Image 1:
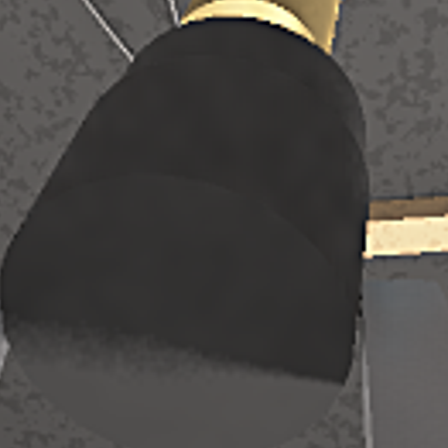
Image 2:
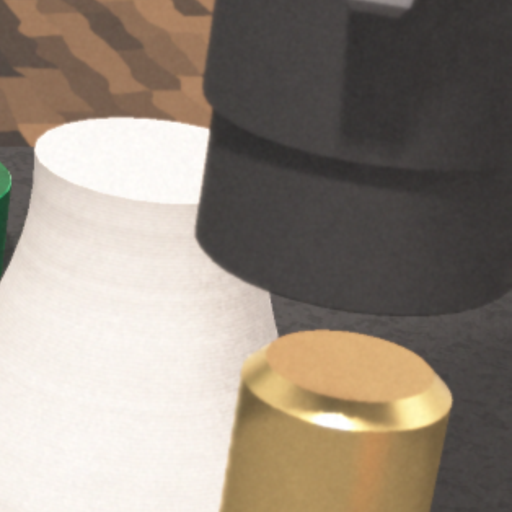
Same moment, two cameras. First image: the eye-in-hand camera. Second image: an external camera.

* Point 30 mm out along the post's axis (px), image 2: (404, 62)
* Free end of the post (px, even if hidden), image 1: (242, 77)
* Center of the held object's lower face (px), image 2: (353, 252)
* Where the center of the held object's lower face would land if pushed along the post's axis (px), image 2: (333, 368)
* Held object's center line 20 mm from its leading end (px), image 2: (390, 44)
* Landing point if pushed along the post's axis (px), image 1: (252, 88)
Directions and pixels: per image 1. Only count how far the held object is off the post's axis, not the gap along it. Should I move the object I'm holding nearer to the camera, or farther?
I should move it nearer.
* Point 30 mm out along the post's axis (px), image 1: (199, 196)
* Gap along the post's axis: 11.9 mm
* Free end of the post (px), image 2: (349, 365)
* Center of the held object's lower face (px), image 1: (238, 131)
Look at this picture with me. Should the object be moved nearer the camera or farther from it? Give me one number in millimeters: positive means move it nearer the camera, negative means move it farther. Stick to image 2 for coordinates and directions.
-1.3 mm
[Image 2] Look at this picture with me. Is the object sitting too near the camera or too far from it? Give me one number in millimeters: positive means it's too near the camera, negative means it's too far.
+1.3 mm
